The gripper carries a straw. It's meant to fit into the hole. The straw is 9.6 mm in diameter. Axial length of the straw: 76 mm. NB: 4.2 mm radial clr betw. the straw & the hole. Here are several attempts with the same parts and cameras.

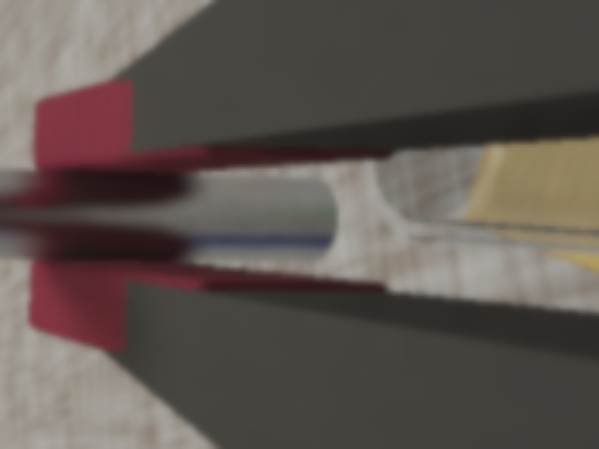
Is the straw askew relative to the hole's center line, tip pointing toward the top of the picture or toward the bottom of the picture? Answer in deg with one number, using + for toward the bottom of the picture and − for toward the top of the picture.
-3
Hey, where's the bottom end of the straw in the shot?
(308, 219)
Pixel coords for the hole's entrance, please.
(429, 142)

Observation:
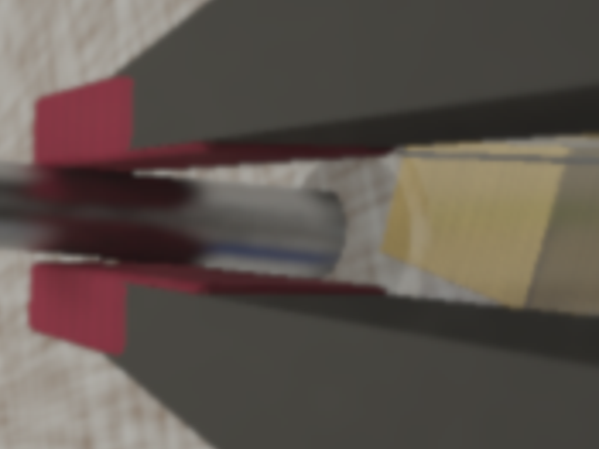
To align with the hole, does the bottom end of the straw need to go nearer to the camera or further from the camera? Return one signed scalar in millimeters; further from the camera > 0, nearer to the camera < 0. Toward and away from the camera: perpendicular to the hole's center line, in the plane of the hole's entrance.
-2
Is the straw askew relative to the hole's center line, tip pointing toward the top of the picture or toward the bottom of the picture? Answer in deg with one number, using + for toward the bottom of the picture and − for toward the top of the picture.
4
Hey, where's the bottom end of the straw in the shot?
(321, 234)
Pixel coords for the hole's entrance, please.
(344, 235)

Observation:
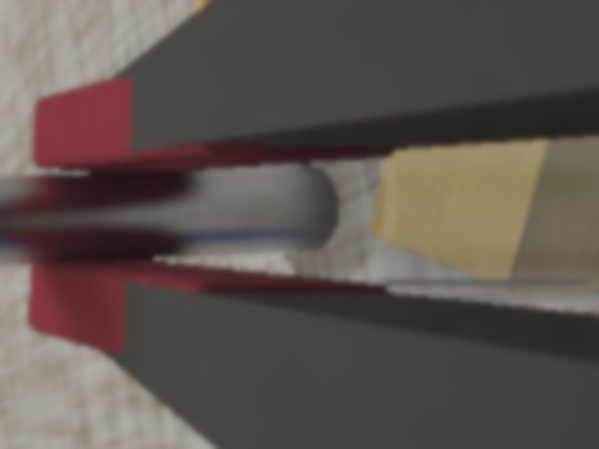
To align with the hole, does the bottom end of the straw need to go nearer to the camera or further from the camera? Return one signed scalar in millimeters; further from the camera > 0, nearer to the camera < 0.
-2
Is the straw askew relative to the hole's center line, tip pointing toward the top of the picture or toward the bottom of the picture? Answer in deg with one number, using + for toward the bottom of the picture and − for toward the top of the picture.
-3
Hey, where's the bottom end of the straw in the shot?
(309, 208)
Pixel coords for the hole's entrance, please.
(324, 202)

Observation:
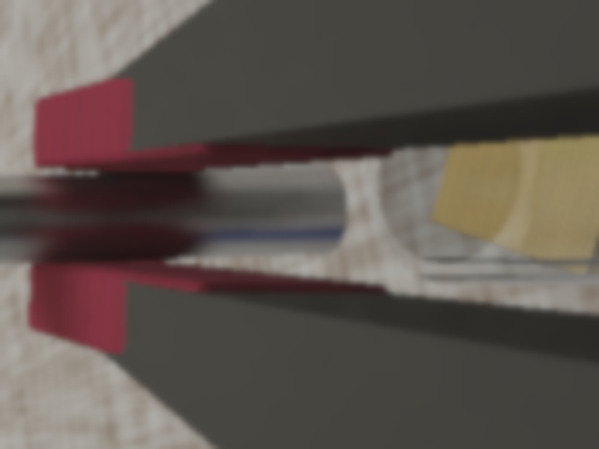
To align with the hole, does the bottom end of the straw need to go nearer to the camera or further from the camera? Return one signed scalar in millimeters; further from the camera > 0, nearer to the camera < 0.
-6
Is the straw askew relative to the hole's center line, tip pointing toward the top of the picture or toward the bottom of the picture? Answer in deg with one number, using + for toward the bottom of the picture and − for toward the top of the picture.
-3
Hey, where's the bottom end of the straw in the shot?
(323, 209)
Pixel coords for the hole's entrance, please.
(443, 175)

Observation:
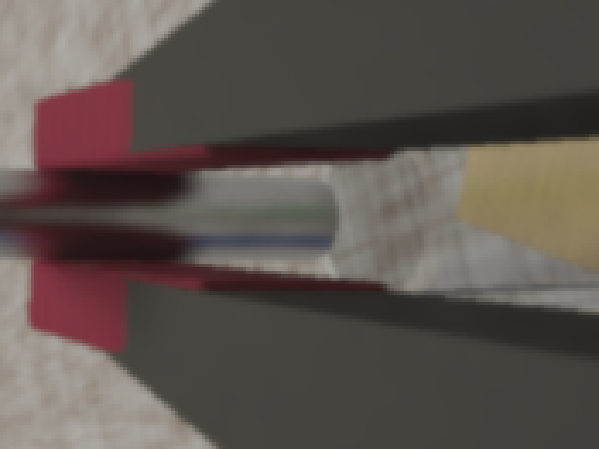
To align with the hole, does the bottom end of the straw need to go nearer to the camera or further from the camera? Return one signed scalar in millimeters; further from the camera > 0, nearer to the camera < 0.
-2
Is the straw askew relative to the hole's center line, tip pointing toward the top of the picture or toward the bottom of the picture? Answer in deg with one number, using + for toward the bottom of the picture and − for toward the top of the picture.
3
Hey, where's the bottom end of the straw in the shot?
(308, 219)
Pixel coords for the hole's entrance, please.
(370, 216)

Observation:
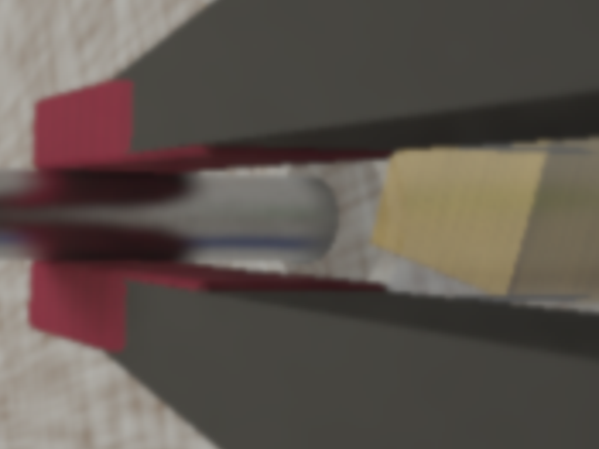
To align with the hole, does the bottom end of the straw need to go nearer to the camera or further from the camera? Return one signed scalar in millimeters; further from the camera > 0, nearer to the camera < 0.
0
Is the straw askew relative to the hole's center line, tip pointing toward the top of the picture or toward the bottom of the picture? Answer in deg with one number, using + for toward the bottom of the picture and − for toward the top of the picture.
0
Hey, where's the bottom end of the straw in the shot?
(308, 219)
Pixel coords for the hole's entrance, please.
(327, 220)

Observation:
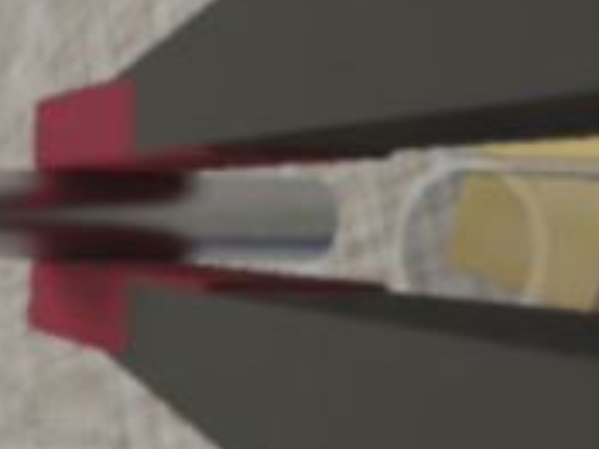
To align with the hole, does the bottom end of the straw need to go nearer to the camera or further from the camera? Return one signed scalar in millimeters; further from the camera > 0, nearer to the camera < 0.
-2
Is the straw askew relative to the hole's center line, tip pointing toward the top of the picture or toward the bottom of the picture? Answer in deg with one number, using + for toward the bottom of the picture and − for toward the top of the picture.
0
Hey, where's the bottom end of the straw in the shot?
(308, 219)
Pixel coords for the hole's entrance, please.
(462, 249)

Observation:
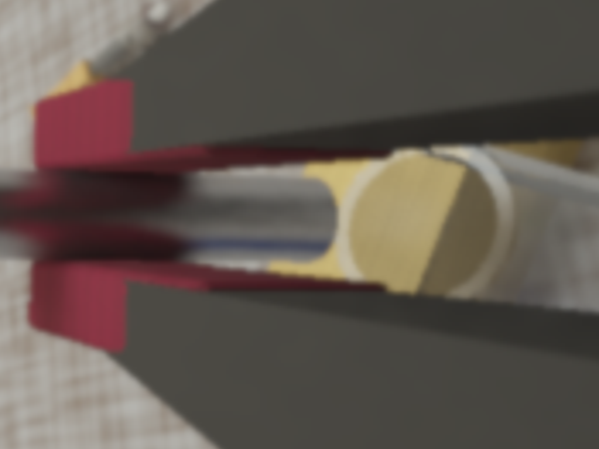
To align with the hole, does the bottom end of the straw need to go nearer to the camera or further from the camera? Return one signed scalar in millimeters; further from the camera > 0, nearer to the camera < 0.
1
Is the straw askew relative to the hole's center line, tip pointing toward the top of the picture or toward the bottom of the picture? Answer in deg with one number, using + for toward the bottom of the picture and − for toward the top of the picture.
-10
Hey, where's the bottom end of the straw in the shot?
(308, 219)
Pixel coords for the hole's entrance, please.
(417, 226)
